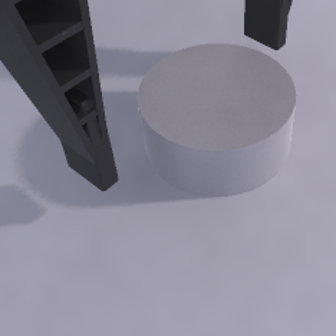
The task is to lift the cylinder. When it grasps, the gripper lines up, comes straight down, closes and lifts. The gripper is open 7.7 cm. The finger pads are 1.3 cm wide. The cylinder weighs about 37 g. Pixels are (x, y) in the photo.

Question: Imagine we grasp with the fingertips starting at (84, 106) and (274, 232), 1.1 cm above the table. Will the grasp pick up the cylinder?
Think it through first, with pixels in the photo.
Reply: Way in: clear.
The fingers overlap it by 1.0 cm from their tips.
They only catch its edge, so the first finger pushes it aside.
Answer: No.
